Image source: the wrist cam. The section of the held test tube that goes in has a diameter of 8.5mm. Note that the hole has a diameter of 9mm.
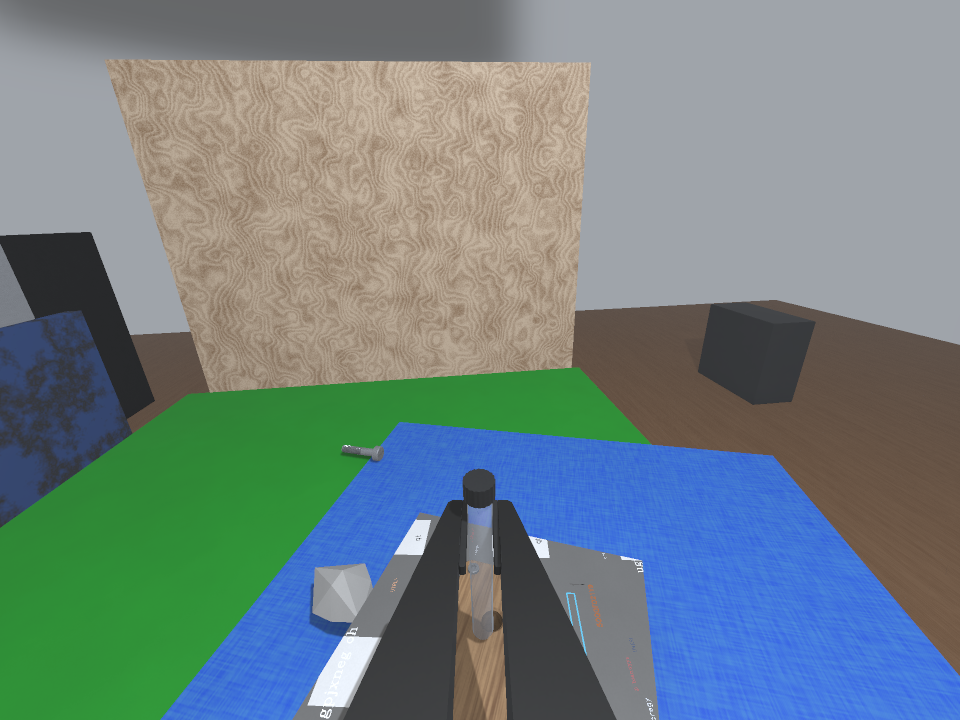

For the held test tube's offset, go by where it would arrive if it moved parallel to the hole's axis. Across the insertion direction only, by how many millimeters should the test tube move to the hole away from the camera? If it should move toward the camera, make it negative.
+6 mm
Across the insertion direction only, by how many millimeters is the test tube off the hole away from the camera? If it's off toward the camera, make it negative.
-6 mm
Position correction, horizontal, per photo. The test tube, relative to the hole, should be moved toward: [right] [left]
Right
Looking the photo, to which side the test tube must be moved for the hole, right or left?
Right
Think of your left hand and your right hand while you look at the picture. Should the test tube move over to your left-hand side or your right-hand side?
It should move over to the right-hand side.
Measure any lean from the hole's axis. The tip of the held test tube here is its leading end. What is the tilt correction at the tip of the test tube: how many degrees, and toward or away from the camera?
4° toward the camera
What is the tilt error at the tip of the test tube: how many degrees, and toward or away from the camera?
4° away from the camera
